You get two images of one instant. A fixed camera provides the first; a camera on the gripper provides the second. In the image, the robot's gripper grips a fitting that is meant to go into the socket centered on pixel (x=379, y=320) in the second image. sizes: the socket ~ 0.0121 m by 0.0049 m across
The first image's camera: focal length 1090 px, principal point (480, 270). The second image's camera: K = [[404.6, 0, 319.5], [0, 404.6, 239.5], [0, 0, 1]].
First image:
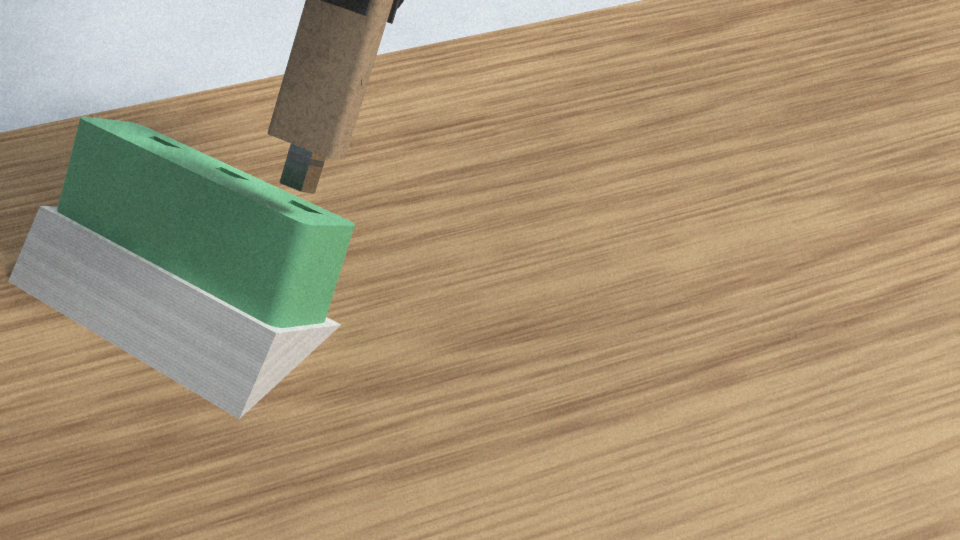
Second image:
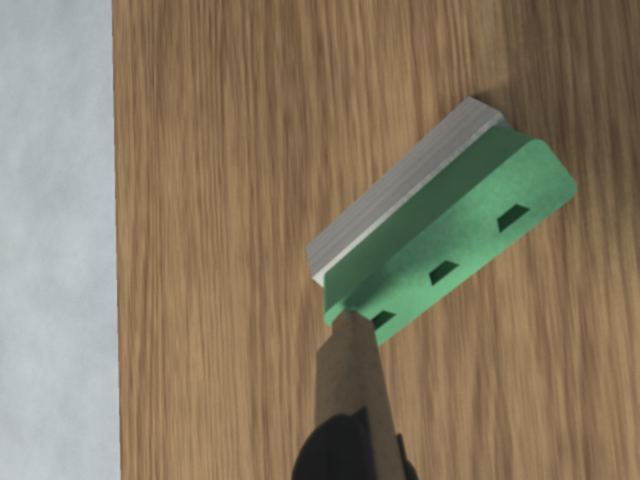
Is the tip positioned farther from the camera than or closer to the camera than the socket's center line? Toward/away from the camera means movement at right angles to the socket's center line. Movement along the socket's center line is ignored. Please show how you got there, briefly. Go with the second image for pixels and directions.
The second image: tip at (342, 318), socket at (379, 320)
The first image: tip at (293, 187), socket at (302, 207)
Let g be the gap along the axis, d the offset away from the second image's camera, and s the offset to the right in the second image
s ≈ -12.8 mm
In the second image it looks -3.2 mm out along the axis: 0.58 g + 0.81 d + 0.06 s = -3.2
In the first image it looks 4.3 mm out along the axis: 0.98 g + 0.06 d + 0.19 s = 4.3
Solving: g = 7.4 mm, d = -8.3 mm
Answer: closer
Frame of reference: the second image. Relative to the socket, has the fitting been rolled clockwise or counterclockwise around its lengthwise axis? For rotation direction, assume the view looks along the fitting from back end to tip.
counterclockwise
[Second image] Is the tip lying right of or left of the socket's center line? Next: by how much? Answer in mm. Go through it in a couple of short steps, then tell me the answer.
Tip at (342, 318), socket at (379, 320)
Gap along the axis ≈ 7.4 mm
Pushed straight in, it lands at (341, 306)
Its miss has a component of 35.8 px left
Scale that way ≈ 2.79 px/mm
Offset = 35.8 / 2.79 = 12.8 mm
Answer: 12.8 mm left
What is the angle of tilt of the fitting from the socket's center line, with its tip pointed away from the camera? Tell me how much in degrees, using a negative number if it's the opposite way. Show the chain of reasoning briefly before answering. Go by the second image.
Tip at (342, 318)
30 mm back along its center line: (347, 382)
If it were straight, that would be at (347, 382)
The difference has a component of 0.0 px farther from the camera
At about 2.86 px/mm, that's 0.0 / 2.86 = 0.0 mm
Its back end leans asin(0.0 / 30) = 0° that way
Answer: 0
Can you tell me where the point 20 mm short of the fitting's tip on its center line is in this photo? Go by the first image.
(315, 115)
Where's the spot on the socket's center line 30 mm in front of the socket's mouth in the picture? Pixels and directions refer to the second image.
(393, 379)
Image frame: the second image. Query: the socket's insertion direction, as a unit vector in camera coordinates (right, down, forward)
[0.00, -0.40, 0.92]
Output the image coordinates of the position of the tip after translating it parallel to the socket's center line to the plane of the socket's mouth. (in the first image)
(286, 213)
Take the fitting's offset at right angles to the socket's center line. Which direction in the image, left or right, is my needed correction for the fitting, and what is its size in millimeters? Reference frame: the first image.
Right, 3.8 mm
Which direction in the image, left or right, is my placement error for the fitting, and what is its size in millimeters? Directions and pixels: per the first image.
Left, 3.8 mm
